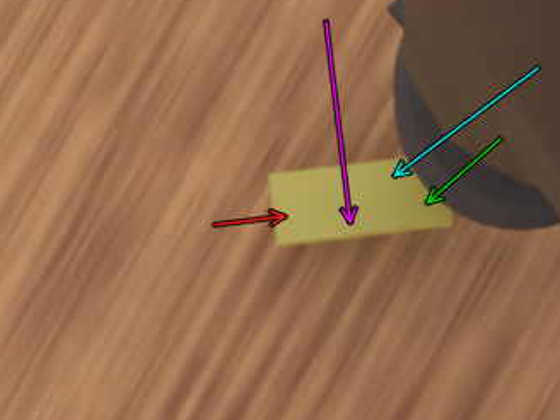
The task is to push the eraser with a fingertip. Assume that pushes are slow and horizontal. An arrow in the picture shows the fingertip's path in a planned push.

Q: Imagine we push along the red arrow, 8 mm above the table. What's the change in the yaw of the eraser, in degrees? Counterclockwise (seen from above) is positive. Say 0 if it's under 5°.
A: 0
